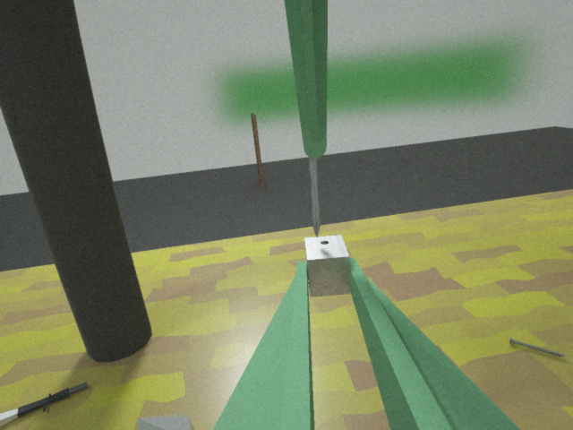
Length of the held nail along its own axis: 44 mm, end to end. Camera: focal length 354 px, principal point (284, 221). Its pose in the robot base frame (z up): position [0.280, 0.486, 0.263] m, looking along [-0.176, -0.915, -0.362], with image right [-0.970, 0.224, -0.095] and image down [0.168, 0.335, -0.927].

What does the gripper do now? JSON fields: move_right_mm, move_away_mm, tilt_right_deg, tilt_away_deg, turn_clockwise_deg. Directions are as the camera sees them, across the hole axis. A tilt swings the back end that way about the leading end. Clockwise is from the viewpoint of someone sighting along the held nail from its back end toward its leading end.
{"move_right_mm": 3.1, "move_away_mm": 1.2, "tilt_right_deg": 0, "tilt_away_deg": -23, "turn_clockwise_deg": 0}

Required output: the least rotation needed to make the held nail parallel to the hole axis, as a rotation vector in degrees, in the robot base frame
[-22, 7, 0]

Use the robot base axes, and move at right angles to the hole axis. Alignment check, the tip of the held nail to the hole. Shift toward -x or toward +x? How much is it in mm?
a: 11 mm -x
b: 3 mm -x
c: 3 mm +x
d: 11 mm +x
b

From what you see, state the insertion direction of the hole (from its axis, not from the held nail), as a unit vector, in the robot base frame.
[0.00, -0.02, -1.00]
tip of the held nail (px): (317, 237)
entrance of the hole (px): (324, 242)
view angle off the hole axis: 64 degrees
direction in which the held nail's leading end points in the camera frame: [0.05, 1.00, -0.01]
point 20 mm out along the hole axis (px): (322, 198)
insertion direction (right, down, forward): [0.09, 0.92, 0.38]
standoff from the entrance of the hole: 3 mm
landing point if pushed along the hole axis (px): (317, 244)
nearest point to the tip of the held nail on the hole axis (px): (324, 236)
